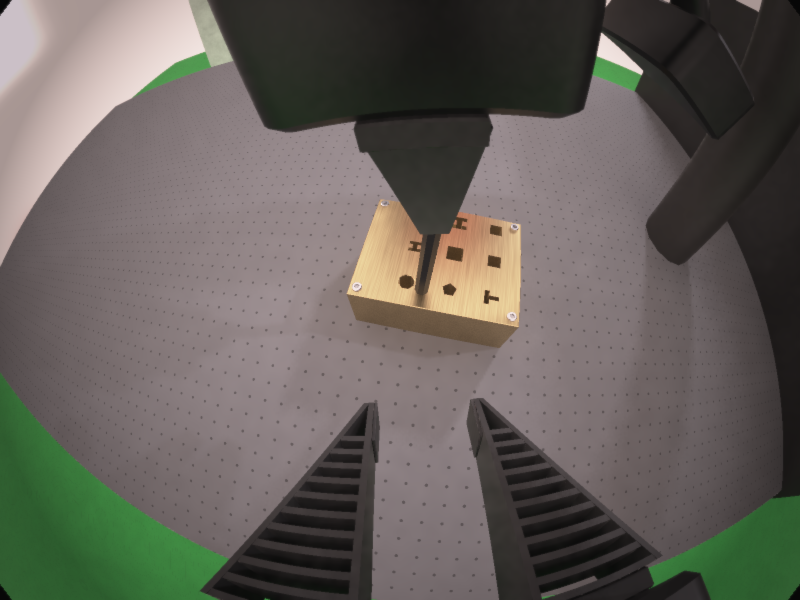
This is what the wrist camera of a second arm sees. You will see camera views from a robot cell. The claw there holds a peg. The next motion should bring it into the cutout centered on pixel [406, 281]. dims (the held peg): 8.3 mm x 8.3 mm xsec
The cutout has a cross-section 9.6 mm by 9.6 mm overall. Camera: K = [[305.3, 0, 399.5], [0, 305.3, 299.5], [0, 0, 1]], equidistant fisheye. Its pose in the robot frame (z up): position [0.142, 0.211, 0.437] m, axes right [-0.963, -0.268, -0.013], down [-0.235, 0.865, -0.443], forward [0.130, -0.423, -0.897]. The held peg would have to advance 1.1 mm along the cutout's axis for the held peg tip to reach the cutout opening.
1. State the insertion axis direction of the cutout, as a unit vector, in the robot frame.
[0.00, 0.00, -1.00]
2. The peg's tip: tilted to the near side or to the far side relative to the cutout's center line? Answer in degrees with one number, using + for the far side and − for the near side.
1
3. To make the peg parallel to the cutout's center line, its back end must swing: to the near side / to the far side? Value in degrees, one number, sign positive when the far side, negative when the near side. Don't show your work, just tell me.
1
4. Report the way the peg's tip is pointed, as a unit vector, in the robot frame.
[0.04, -0.01, -1.00]
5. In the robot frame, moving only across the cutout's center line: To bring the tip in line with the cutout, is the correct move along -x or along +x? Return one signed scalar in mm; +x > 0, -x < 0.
10.6
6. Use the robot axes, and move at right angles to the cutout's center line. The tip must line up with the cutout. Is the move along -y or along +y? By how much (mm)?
-y, 3.5 mm
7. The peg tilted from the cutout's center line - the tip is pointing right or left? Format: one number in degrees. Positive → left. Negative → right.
2
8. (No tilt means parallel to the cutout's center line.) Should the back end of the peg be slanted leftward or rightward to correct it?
It should be slanted leftward.
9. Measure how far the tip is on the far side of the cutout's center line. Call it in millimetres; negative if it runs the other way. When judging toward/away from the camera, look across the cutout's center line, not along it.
-5.5
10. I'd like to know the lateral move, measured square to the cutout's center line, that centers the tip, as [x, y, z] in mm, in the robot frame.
[10.6, -3.5, 0.0]
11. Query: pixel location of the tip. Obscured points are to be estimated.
(421, 289)
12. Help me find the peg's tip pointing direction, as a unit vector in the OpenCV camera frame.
[-0.03, 0.42, 0.91]
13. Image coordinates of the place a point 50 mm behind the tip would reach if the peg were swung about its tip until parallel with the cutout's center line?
(426, 240)
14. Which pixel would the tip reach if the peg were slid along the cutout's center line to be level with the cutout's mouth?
(421, 290)
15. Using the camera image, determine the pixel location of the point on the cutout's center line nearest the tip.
(406, 280)
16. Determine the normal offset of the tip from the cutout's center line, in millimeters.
11.2 mm
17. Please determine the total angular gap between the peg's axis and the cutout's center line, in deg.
3 degrees
